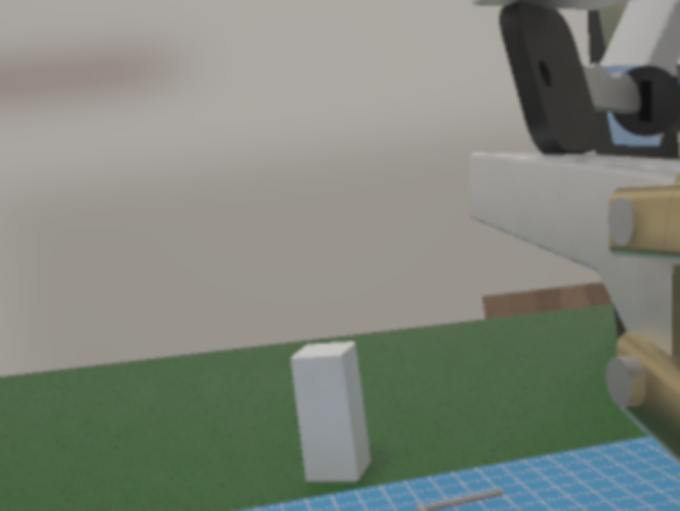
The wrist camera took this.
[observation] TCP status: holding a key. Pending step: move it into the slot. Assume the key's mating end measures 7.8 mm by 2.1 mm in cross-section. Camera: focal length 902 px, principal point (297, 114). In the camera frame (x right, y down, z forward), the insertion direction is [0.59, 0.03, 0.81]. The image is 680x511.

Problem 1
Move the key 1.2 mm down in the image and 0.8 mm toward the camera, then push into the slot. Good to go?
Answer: No. Twist the key 17° clockwise, as seen from its tail end. Then make that move, and guide it straight in.

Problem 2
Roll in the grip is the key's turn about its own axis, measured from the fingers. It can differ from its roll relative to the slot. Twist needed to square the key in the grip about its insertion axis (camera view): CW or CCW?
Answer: CW

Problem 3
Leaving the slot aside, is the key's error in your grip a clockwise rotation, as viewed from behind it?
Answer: No
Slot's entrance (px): (645, 101)
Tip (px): (632, 92)
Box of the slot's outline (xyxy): [639, 79, 652, 122]
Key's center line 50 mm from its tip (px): (531, 76)
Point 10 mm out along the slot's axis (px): (630, 98)
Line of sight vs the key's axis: 16°
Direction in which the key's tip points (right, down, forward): [0.58, 0.03, 0.81]
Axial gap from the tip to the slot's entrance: 7.1 mm
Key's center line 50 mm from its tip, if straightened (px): (529, 74)
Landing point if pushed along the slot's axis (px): (642, 94)
